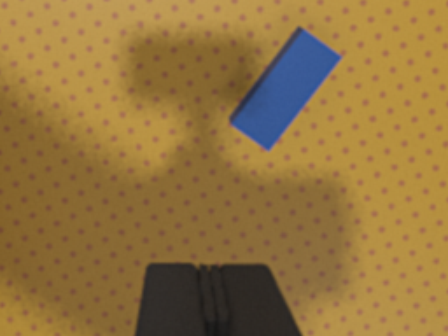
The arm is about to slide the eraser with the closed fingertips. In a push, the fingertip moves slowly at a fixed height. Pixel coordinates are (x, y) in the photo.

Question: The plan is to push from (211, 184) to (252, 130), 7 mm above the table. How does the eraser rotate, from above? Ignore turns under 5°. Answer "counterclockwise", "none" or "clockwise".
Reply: none
